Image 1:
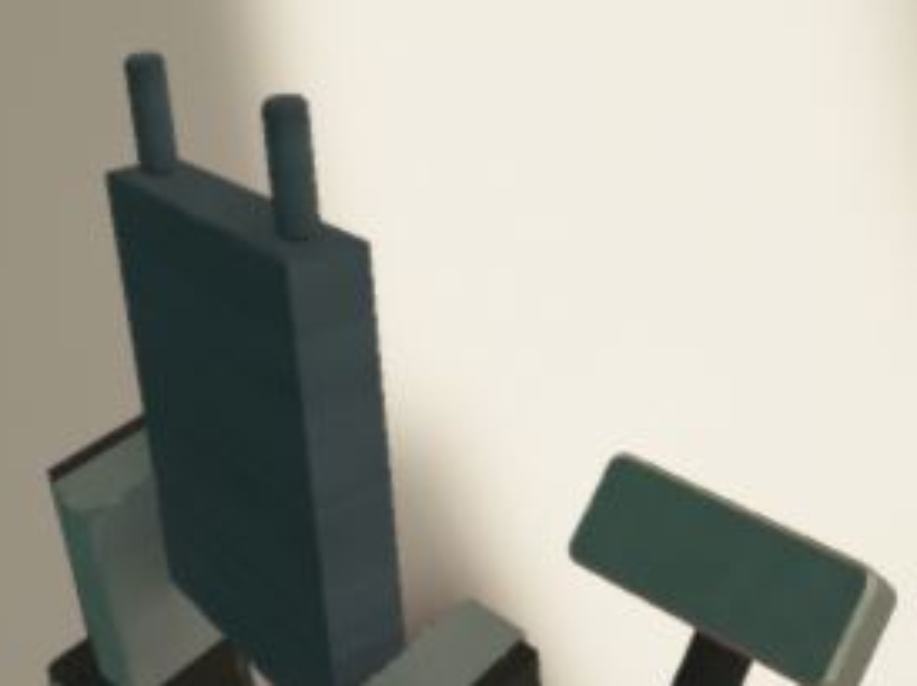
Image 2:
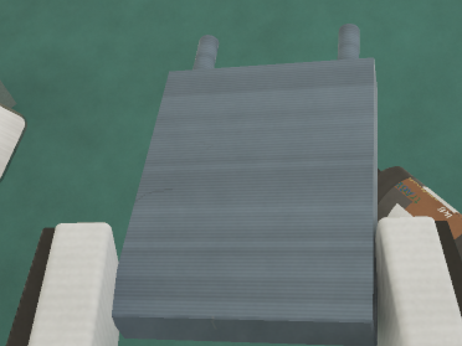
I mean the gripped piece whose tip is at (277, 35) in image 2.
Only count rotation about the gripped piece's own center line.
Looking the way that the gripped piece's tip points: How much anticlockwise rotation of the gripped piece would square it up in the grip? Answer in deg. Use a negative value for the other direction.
-11.4

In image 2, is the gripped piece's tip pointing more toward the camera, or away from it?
away

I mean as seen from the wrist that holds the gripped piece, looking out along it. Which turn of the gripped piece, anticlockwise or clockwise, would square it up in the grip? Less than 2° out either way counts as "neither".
clockwise

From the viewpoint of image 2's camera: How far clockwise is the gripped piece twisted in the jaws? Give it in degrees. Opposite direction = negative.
-11.4

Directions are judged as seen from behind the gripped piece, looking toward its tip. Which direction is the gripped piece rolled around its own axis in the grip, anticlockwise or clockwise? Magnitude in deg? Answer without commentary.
11.4° anticlockwise
